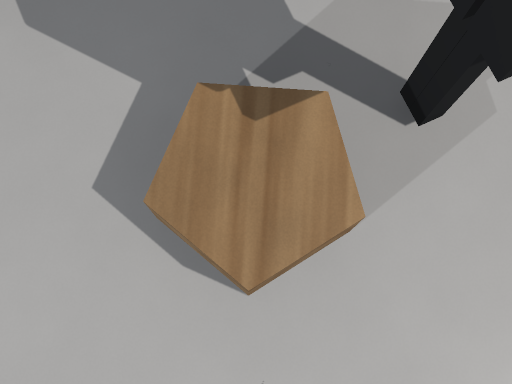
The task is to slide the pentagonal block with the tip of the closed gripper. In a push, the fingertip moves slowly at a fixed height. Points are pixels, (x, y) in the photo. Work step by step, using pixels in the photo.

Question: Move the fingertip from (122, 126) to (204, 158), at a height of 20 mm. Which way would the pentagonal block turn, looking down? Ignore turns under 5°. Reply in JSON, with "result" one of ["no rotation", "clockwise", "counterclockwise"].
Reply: Center of mass: (256, 184)
Looking along the push, its line passes 1 mm left of the center of mass.
That leaves almost no lever to turn it.
Answer: {"result": "no rotation"}
